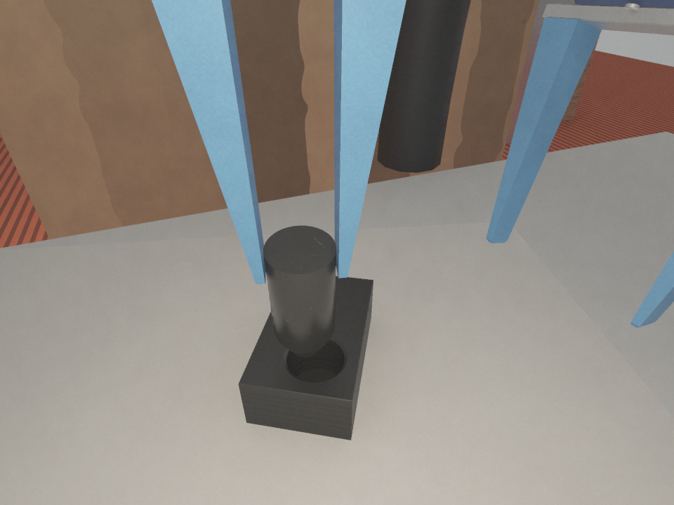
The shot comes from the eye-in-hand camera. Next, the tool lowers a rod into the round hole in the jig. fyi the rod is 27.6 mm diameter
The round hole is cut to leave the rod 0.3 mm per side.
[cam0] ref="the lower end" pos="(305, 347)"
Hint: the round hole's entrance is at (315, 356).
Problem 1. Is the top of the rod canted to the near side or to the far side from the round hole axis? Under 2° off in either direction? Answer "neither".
Near side
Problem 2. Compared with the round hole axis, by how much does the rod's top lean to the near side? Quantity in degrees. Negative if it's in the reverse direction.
7
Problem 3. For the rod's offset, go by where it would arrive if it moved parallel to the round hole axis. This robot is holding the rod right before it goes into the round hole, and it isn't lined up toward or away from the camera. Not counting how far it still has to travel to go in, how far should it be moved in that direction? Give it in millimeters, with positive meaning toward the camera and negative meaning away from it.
+1 mm
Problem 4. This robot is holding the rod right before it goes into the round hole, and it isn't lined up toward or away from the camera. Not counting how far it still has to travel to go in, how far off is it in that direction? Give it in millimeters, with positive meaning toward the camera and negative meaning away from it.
-1 mm
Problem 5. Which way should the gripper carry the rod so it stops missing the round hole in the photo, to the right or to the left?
It should carry it to the right.
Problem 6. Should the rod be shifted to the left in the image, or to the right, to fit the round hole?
It should be shifted to the right.
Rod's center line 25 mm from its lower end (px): (303, 313)
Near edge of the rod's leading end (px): (306, 357)
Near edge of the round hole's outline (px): (317, 379)
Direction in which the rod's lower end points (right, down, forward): [-0.01, 0.74, 0.68]
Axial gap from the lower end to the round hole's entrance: 5 mm
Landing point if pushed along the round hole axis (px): (306, 354)
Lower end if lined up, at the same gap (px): (315, 348)
